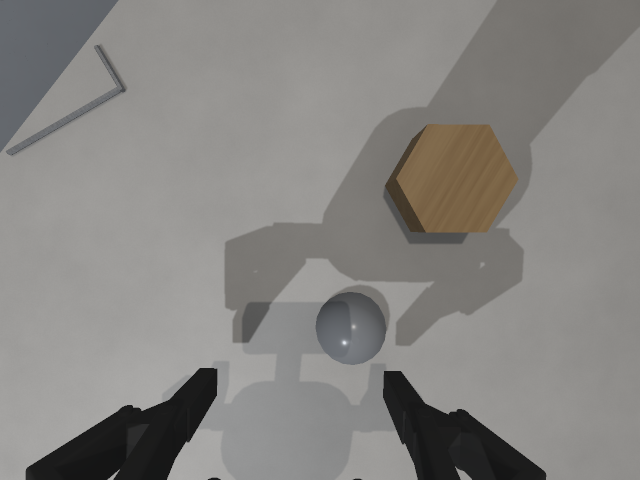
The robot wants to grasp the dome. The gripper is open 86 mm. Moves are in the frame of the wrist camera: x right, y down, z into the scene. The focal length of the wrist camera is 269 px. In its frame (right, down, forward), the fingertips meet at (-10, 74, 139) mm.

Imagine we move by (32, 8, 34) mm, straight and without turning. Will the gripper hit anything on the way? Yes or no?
Yes
